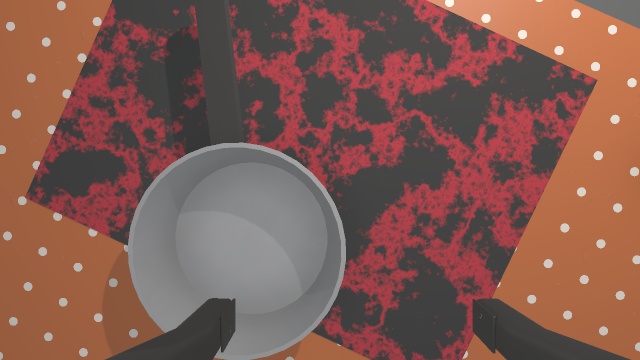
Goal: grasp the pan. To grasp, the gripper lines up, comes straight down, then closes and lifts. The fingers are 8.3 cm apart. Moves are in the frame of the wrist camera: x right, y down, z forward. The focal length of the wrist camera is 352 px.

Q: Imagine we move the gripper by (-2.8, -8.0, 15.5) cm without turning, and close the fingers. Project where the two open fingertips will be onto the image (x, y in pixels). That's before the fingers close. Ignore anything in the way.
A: (247, 138) and (352, 138)

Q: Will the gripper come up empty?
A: Yes
